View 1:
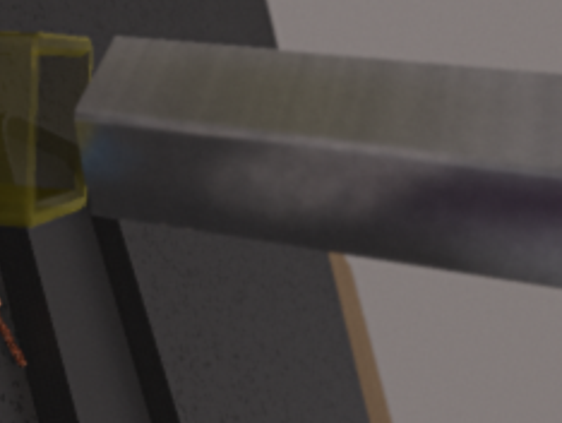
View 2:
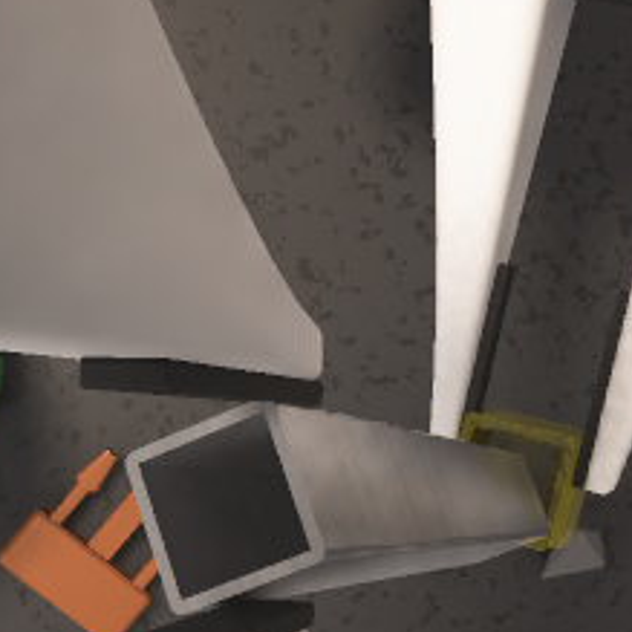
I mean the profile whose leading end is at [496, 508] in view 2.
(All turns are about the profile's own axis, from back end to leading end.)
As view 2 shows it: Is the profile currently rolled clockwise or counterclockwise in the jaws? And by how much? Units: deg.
Counterclockwise, 23°

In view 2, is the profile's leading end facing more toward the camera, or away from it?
Away

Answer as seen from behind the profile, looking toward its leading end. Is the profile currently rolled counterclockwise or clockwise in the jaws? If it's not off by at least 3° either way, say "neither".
Counterclockwise
